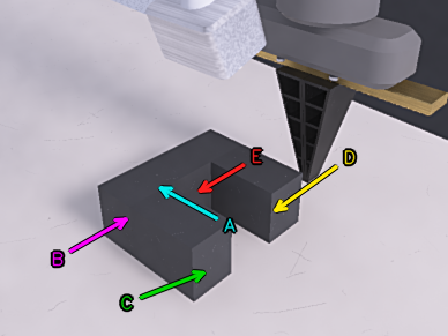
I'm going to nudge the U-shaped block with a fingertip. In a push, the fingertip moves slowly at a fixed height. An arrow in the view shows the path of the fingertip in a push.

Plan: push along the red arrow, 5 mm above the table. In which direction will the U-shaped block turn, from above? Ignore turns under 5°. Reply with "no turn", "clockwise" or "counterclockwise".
counterclockwise

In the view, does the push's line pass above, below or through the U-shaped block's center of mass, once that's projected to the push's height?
Above it

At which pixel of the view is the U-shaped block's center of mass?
[198, 201]

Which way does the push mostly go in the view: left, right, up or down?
left

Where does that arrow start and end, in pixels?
From [243, 165] to [200, 190]
